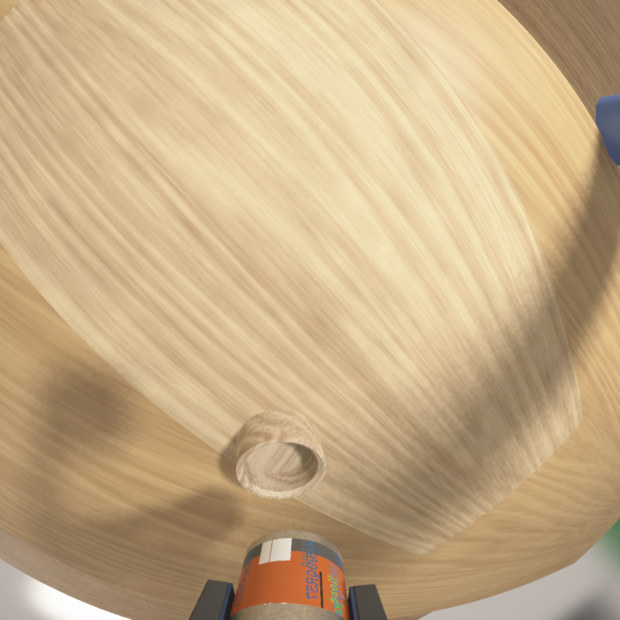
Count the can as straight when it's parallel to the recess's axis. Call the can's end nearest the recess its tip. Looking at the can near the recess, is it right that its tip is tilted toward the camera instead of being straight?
No
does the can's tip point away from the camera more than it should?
yes
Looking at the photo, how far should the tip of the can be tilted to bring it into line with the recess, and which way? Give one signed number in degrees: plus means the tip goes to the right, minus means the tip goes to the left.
-7.6°
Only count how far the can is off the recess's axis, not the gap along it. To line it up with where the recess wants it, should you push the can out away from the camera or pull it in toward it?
Push out
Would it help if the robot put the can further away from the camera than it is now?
Yes
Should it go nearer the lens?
No
